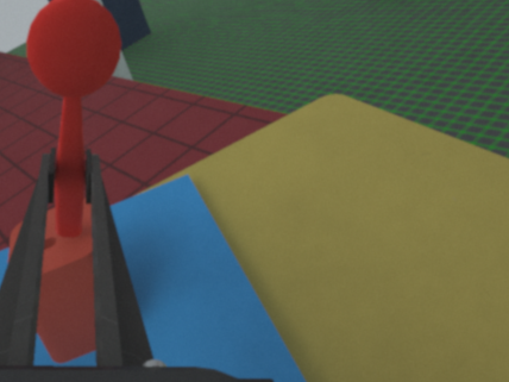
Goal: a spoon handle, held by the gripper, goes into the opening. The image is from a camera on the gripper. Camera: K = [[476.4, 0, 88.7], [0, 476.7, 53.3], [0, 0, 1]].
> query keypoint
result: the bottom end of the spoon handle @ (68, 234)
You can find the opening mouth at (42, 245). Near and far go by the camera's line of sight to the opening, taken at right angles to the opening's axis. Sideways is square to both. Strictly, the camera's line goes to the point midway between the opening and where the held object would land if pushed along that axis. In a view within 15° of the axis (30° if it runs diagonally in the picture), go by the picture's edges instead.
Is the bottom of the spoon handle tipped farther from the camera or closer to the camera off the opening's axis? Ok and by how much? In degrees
farther, 34°
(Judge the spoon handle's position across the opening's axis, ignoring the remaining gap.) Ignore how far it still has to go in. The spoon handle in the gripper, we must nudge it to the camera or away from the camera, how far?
Away from the camera, 6.0 mm.
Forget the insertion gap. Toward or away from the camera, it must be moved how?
Away from the camera
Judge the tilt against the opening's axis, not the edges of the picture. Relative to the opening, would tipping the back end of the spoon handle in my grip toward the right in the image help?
No
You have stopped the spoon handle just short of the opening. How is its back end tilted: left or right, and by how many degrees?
Right, 11°
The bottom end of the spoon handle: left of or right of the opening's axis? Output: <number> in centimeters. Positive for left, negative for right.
-1.31
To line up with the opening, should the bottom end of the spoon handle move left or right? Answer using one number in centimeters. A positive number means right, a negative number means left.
-1.31
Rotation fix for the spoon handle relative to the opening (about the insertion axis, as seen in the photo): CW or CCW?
CCW
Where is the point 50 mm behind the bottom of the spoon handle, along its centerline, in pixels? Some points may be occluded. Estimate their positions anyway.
(70, 179)
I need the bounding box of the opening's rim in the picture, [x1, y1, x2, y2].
[29, 237, 56, 254]
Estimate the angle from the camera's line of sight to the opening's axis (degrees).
56°
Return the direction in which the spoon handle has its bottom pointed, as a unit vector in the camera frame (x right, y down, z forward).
[-0.04, 0.71, 0.70]
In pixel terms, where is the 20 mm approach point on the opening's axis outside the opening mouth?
(25, 212)
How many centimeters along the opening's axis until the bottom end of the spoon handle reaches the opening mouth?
0.20 cm
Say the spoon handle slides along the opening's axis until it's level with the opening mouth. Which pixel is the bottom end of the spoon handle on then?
(70, 237)
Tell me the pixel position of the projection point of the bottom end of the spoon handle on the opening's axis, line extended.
(41, 242)
